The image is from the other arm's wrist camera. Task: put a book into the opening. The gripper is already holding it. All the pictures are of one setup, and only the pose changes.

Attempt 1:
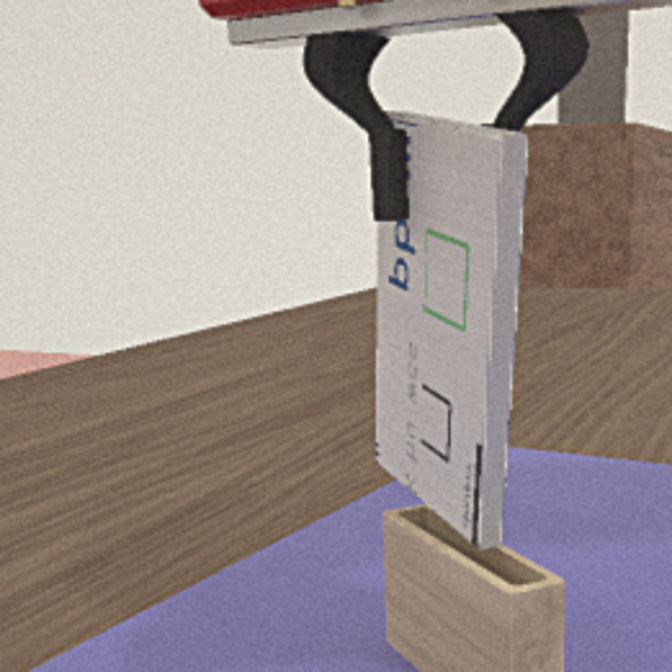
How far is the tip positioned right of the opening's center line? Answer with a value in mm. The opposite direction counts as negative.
-8
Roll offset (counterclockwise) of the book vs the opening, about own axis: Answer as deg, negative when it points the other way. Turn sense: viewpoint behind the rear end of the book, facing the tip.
0.0
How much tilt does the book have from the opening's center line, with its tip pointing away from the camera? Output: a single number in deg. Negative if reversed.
7.2
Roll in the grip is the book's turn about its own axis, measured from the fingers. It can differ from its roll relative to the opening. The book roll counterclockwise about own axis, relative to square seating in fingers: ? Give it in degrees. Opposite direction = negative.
-31.1
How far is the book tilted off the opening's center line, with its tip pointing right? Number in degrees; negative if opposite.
-2.8

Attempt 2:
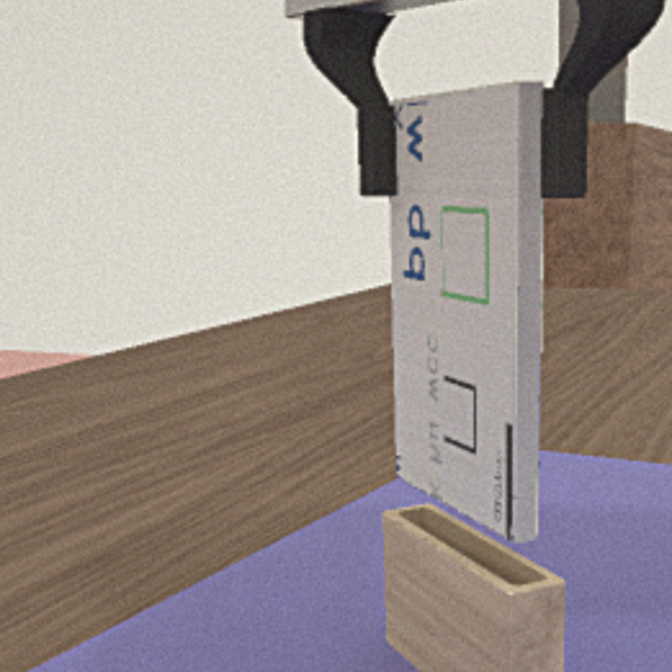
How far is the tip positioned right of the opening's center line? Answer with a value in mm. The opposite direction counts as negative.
-1
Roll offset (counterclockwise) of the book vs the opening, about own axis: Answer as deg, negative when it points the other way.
0.0
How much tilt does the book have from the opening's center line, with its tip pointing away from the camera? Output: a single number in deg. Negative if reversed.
0.1
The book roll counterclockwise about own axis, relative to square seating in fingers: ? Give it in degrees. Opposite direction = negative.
-14.0
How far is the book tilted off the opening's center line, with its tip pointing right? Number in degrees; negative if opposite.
-0.1

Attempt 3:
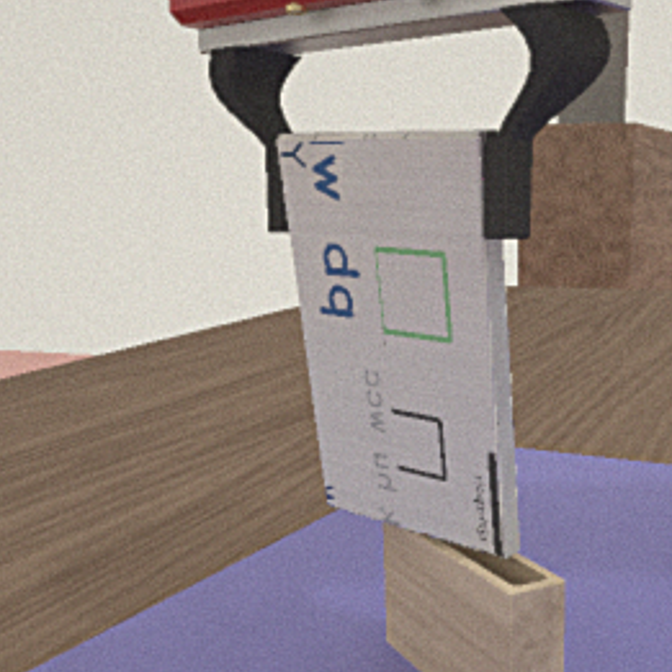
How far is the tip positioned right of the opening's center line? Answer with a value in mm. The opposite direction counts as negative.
-12
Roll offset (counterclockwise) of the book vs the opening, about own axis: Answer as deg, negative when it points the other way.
21.8
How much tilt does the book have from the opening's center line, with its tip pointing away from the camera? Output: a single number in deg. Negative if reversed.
6.5
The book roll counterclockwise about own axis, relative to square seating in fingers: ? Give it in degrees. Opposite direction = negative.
-0.1
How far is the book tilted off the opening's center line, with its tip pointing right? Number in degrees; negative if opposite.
3.9

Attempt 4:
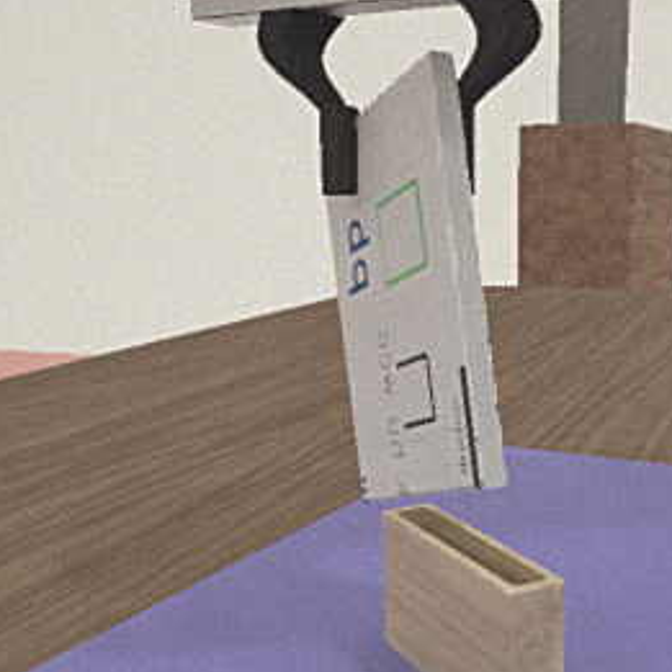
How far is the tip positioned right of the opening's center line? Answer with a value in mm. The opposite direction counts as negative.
-9
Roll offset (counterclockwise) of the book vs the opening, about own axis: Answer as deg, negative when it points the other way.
3.0
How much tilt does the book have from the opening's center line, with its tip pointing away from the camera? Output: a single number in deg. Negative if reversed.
-17.0
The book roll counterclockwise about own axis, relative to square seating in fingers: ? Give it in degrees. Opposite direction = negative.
-28.9
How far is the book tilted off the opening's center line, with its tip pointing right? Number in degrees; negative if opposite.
6.5

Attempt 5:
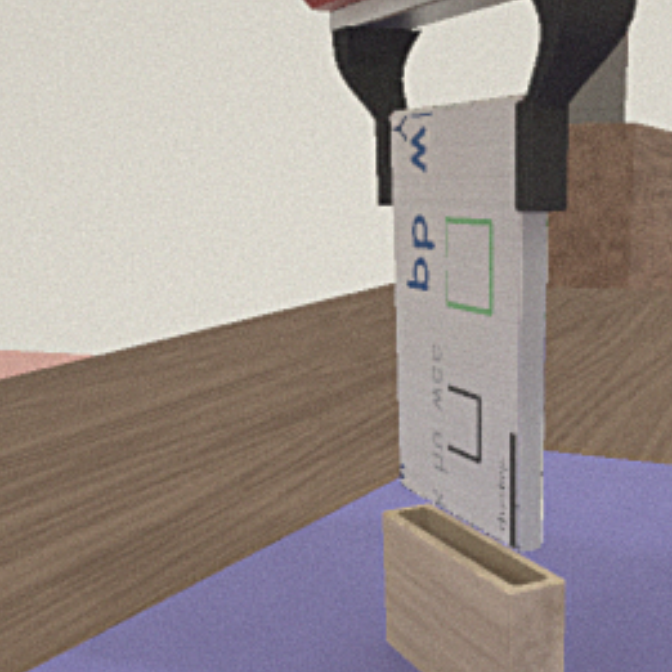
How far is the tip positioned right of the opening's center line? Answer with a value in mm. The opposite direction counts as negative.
0
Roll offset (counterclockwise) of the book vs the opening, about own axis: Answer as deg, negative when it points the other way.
0.0
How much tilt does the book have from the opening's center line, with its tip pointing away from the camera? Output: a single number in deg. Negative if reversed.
0.0
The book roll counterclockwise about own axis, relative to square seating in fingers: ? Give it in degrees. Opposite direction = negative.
0.0
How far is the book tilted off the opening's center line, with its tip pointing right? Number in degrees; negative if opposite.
0.0

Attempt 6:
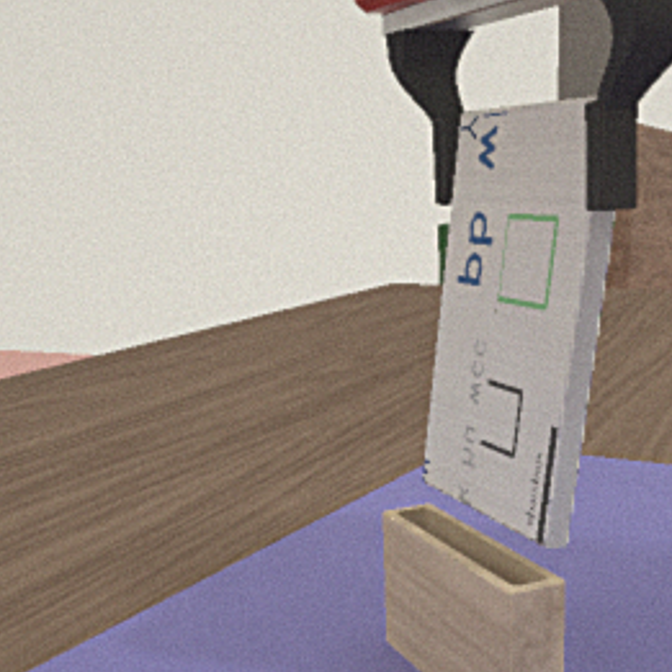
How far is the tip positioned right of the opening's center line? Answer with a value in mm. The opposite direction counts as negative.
6
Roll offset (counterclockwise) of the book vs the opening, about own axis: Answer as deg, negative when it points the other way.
0.0
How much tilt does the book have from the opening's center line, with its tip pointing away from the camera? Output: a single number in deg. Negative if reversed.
-3.9
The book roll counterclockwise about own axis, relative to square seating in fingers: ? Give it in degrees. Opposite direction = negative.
0.0
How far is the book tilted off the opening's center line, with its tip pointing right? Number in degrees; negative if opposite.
-6.9

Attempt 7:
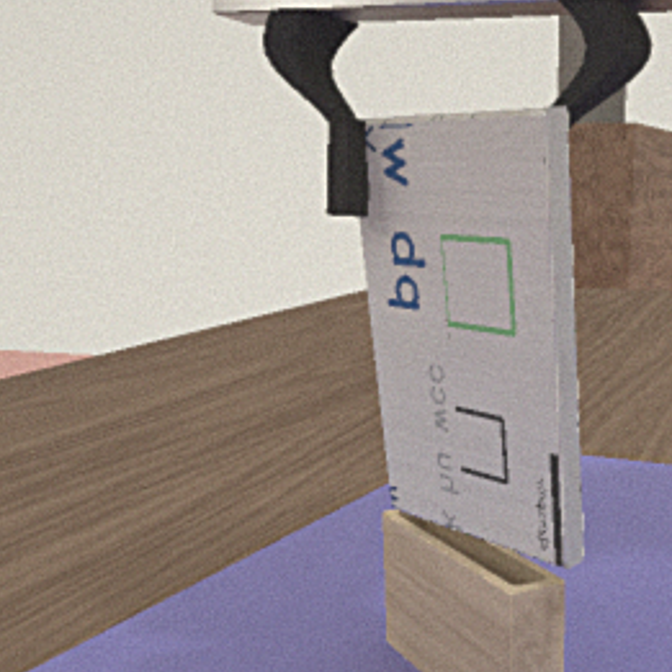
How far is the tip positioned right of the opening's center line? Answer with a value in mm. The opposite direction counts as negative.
4
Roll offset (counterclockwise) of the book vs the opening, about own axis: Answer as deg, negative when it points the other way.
14.3
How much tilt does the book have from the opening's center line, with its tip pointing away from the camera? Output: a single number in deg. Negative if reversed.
4.6
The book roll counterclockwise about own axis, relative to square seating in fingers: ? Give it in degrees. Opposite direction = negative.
-19.4
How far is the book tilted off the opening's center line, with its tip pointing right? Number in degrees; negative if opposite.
4.0

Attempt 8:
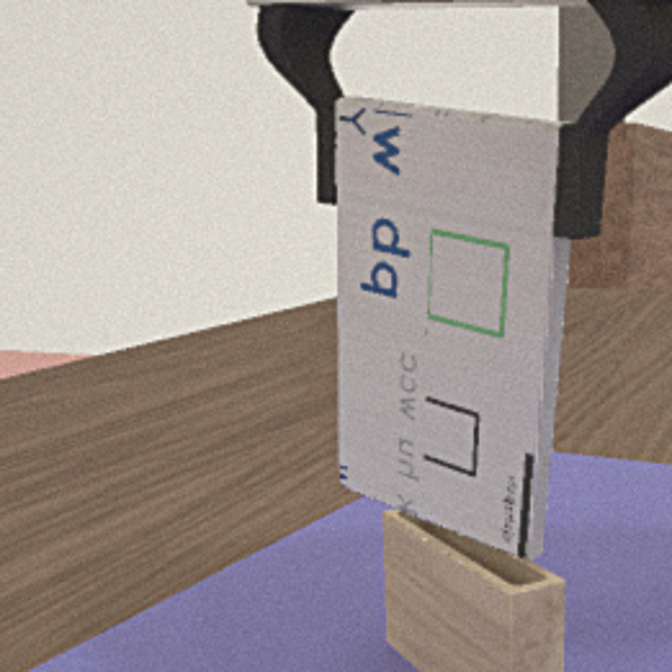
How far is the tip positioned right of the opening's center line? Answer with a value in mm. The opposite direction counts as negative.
-8
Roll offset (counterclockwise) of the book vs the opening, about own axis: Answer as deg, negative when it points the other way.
23.5
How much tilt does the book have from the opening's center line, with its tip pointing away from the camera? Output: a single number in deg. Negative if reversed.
8.7
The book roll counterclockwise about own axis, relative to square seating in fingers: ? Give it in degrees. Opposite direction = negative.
2.1
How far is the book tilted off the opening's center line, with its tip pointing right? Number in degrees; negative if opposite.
-2.9
